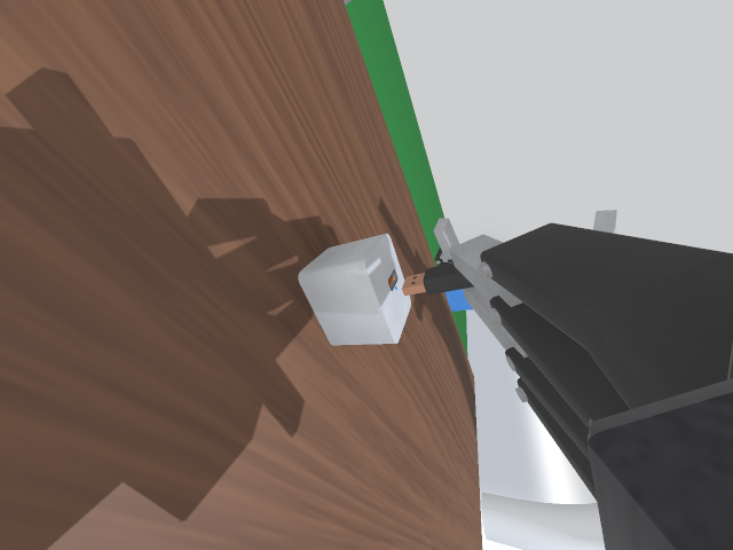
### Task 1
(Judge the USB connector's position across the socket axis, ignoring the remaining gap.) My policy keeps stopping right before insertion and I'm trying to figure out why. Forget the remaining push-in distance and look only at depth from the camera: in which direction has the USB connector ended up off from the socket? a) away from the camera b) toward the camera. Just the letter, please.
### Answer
b

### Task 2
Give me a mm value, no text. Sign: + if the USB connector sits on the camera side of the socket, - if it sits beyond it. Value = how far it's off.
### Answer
7.1

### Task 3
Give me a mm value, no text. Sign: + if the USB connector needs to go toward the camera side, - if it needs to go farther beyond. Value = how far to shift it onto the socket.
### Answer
-7.1

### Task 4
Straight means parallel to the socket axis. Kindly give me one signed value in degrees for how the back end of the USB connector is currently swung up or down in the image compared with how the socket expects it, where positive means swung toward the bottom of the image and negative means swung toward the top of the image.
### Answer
-3.8°

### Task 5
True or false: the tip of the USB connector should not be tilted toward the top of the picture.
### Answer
False

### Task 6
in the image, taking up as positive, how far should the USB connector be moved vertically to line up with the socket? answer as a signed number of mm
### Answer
+4.2 mm
